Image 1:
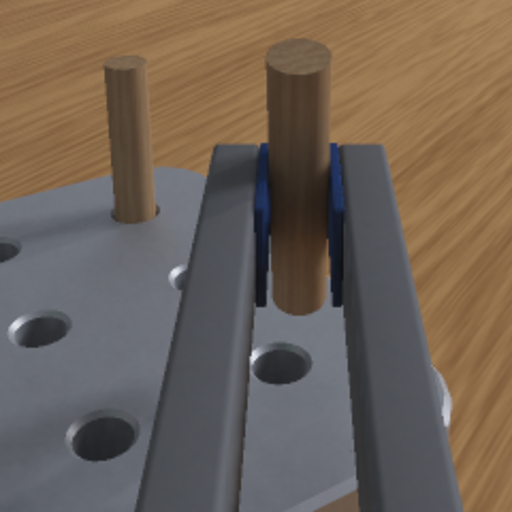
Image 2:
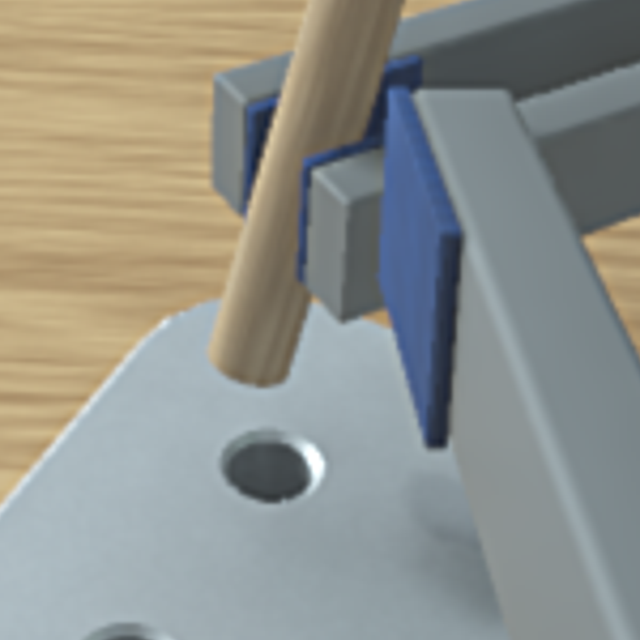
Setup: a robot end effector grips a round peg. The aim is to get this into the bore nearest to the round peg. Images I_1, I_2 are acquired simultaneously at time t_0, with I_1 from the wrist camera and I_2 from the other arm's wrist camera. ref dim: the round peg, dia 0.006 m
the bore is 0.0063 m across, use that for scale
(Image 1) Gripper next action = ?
Tilt the round peg's upper end 15 degrees away from the viewer, pivoting on its leading end. Shift the round peg 2.3 mm to the left and 0.8 mm toward the viewer. Then slide it straight in.
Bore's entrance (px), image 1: [279, 362]
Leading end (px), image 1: [299, 294]
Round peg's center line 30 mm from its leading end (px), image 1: [298, 71]
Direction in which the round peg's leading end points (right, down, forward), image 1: [0.00, 0.83, 0.56]
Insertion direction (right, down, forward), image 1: [0.00, 0.94, 0.33]
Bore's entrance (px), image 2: [270, 465]
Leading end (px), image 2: [248, 361]
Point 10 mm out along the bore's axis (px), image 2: [275, 359]
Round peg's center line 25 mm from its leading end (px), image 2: [341, 53]
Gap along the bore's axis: 8.4 mm
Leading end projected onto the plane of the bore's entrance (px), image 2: [244, 449]
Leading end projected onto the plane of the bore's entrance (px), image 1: [299, 358]
